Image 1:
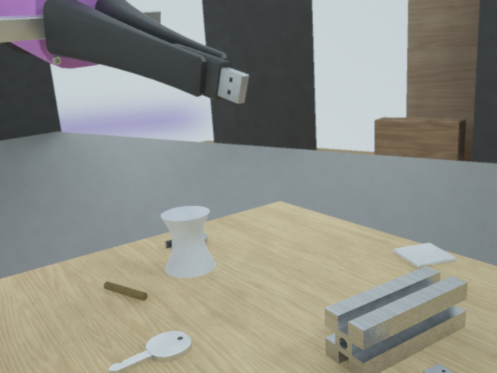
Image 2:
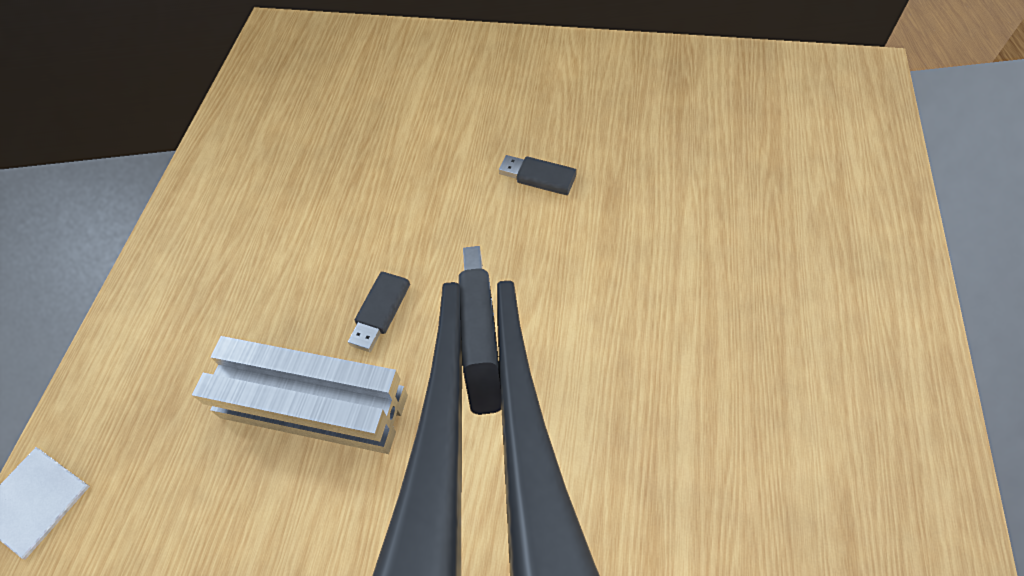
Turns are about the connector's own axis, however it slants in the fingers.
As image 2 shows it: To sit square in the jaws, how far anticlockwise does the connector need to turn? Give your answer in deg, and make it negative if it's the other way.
-5
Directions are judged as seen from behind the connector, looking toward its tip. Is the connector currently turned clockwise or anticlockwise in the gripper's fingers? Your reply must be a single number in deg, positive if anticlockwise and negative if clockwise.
5
